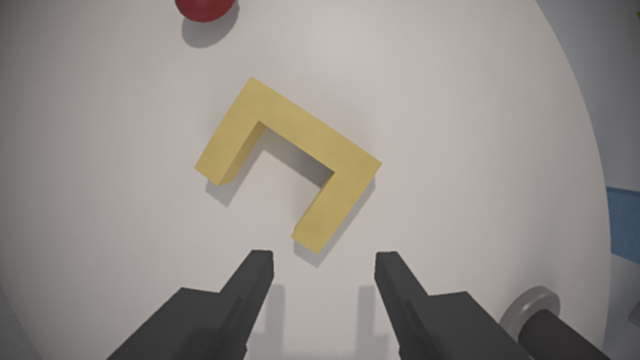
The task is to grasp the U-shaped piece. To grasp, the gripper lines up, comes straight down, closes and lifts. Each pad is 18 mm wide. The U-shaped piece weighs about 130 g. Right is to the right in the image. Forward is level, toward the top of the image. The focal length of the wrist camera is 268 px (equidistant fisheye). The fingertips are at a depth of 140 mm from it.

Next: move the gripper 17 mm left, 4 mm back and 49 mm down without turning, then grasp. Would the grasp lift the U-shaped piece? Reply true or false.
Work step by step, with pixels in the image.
Open fingertips: [263, 242] and [339, 244]
Their height above the table: 20 mm
Way in: clear.
The fingers overlap it by 10 mm from their tips.
They meet a corner or a slope.
That's too steep for friction to hold.
Answer: false

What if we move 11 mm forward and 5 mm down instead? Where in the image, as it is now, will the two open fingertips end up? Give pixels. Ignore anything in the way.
[275, 243] and [373, 244]

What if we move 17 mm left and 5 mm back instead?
[246, 271] and [344, 274]

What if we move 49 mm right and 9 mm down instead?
[362, 258] and [448, 254]
